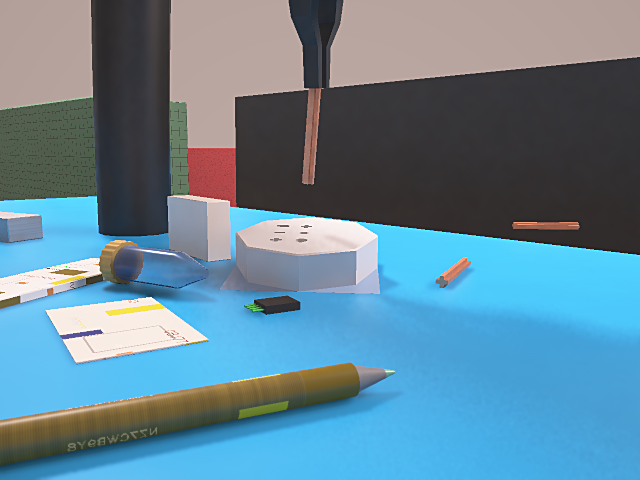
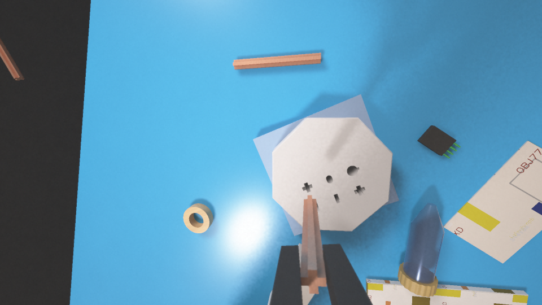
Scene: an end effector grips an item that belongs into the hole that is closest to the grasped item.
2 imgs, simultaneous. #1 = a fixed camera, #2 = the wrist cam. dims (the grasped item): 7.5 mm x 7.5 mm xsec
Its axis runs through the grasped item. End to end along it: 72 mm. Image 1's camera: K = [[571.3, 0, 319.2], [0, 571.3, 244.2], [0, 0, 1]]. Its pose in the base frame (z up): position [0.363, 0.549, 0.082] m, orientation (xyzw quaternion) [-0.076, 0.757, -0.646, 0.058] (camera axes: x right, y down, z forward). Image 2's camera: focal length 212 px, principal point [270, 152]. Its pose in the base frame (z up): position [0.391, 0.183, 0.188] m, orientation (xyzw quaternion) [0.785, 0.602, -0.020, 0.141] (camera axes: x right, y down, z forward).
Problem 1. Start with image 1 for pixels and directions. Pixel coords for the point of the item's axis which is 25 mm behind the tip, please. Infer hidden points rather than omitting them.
[310, 146]
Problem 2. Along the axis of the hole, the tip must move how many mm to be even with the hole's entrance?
30 mm
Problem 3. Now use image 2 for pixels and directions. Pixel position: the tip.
[310, 200]
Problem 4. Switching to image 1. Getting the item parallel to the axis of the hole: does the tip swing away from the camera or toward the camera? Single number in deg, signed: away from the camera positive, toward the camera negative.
3
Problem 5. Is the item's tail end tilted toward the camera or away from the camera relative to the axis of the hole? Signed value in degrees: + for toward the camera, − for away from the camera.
-3
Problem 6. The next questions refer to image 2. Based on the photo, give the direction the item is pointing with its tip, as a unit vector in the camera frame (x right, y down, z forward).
[0.17, -0.11, 0.98]
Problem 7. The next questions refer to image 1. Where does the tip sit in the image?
[307, 183]
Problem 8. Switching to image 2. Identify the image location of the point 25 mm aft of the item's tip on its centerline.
[310, 216]
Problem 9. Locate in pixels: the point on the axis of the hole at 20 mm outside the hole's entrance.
[309, 196]
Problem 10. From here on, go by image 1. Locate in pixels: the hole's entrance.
[306, 226]
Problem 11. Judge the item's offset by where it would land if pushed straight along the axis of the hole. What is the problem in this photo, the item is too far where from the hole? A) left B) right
B
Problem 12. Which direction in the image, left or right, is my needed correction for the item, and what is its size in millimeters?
Left, 1 mm
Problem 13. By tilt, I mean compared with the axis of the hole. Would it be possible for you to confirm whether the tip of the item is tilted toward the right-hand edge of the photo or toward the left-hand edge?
It is tilted toward the left-hand edge.
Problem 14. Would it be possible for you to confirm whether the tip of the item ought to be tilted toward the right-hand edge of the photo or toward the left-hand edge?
It ought to be tilted toward the right-hand edge.
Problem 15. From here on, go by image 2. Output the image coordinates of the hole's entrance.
[307, 187]
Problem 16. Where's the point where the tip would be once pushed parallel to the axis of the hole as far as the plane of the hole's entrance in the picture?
[306, 186]
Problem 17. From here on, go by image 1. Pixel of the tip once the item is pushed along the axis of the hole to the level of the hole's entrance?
[308, 226]
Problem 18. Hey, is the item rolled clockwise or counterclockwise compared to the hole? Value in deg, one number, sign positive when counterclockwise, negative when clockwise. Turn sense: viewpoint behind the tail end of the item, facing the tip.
-18
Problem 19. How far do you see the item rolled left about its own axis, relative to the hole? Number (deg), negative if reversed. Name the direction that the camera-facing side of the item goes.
18
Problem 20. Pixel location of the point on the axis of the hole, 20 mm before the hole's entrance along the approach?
[306, 198]
